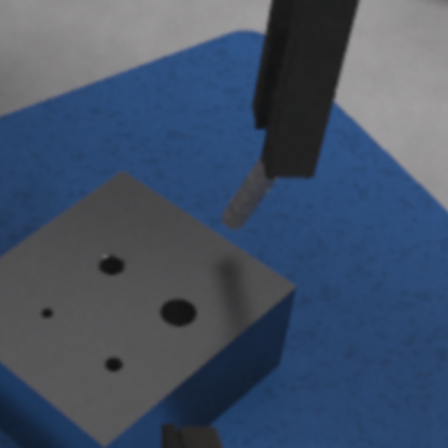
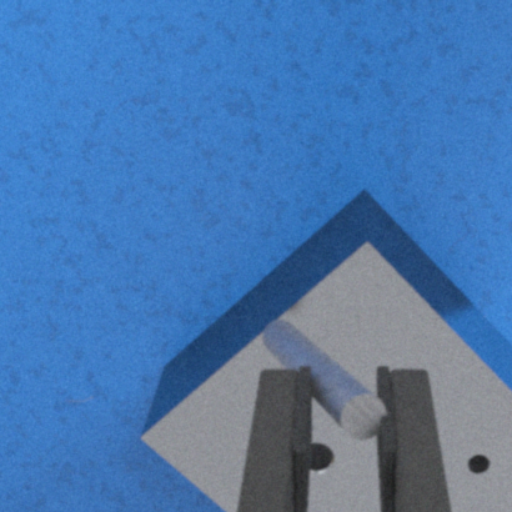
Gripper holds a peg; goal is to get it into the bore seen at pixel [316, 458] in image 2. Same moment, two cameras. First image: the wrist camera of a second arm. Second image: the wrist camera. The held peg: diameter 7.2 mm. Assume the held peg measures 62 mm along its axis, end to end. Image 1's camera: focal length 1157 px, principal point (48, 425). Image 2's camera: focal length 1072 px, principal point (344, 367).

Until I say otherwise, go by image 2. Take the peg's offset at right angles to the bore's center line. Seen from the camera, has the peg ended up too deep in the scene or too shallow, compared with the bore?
Too shallow
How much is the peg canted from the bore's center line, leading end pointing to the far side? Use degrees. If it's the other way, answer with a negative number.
15
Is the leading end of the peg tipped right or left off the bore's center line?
Left
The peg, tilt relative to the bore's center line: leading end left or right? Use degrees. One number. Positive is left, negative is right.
14
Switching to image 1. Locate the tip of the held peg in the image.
(233, 218)
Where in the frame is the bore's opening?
(111, 264)
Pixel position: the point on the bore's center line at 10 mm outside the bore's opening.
(112, 240)
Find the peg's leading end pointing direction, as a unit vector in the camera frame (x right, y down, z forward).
[-0.20, 0.33, 0.92]
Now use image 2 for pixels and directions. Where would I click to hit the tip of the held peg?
(279, 336)
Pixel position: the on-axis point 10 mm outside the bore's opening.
(315, 482)
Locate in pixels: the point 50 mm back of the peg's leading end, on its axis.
(343, 397)
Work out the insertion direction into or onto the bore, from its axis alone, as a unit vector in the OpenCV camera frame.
[0.00, -0.45, 0.89]
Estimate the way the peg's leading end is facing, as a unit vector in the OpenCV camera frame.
[-0.26, -0.22, 0.94]
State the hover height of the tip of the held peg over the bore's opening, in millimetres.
10.0 mm
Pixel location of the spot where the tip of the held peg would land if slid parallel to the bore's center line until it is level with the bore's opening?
(282, 317)
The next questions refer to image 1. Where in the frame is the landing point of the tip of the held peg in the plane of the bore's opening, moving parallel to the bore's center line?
(230, 243)
